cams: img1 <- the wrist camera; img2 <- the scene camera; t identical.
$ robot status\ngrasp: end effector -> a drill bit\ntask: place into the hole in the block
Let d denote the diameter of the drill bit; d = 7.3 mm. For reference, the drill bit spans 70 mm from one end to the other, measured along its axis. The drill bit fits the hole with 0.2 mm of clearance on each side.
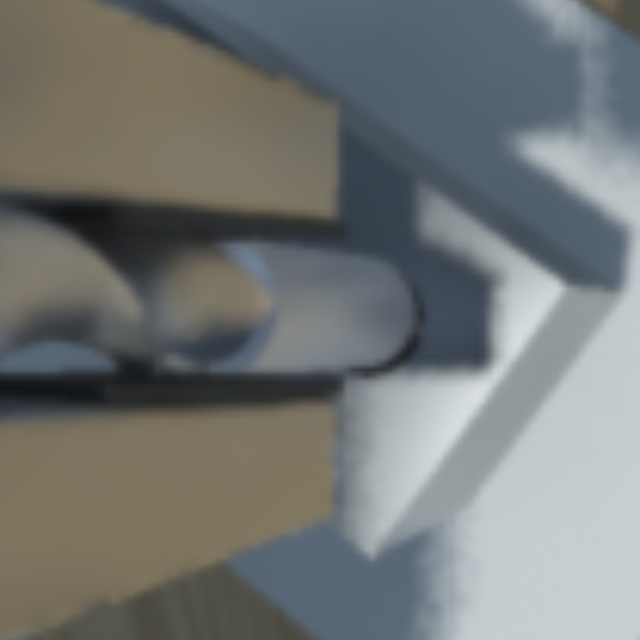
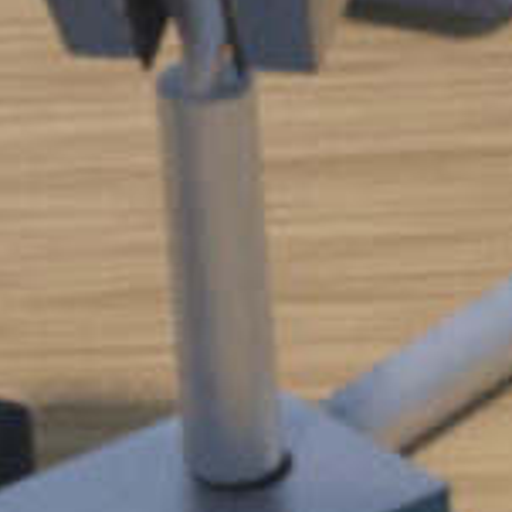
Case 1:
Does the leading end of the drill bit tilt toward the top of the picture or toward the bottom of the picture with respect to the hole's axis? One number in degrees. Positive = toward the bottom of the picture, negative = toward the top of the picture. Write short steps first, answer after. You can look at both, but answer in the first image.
Leading end at [363, 311]
50 mm back along its center line: [47, 302]
If it were straight, that would be at [49, 305]
The difference has a component of 3.5 px toward the top of the picture
At about 24.86 px/mm, that's 3.5 / 24.86 = 0.1 mm
Its tail end leans asin(0.1 / 50) = 0° that way
Answer: 0
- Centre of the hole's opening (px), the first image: [367, 319]
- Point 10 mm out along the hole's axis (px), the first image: [326, 319]
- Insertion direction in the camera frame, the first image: [0.37, 0.03, 0.93]
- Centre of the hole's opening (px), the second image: [241, 466]
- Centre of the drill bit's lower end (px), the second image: [233, 465]
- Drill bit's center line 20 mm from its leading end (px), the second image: [215, 217]
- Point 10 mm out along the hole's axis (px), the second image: [233, 343]
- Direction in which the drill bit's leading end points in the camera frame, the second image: [0.07, 0.95, 0.30]
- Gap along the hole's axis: 0.2 mm
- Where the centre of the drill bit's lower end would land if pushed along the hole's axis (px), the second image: [233, 467]
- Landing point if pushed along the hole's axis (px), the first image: [364, 311]
